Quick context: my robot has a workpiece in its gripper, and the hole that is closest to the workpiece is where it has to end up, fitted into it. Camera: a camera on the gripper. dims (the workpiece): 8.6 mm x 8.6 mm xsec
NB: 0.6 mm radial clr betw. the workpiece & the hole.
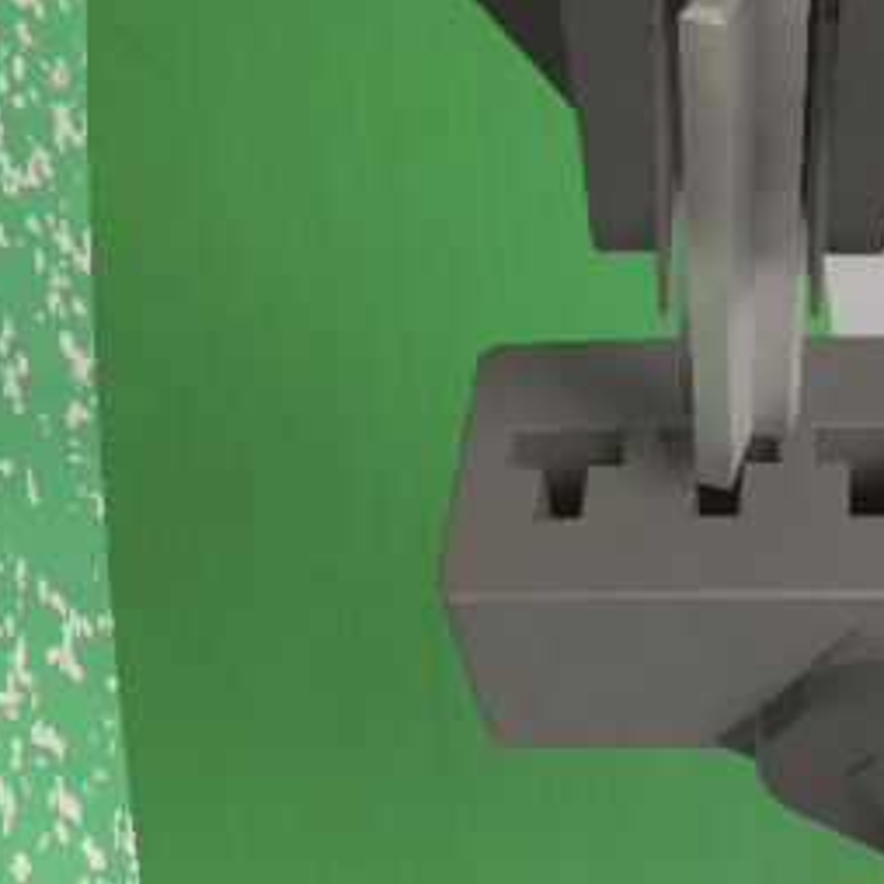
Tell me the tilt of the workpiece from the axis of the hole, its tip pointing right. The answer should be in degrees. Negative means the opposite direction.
-3
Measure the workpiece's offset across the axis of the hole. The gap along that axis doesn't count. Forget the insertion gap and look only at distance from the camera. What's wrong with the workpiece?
Too close to the camera.
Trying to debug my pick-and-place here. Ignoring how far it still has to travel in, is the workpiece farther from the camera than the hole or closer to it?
Closer
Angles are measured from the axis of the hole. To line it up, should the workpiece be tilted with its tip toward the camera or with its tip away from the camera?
Tilt it 10° with its tip toward the camera.
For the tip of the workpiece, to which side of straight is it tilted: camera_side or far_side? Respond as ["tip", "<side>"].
["tip", "far_side"]
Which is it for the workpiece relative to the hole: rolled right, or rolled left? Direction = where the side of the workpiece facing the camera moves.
Left
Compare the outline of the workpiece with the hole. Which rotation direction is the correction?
Counterclockwise
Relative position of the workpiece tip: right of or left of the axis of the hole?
Right
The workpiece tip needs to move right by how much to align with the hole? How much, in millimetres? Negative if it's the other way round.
-1.2
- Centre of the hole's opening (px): (716, 469)
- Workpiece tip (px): (729, 445)
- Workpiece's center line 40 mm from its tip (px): (727, 82)
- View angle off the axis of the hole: 42°
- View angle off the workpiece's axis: 33°
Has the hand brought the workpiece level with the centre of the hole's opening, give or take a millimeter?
No
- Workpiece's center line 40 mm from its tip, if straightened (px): (686, 12)
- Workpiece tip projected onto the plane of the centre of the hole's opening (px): (732, 476)
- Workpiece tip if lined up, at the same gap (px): (713, 438)
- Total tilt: 11°
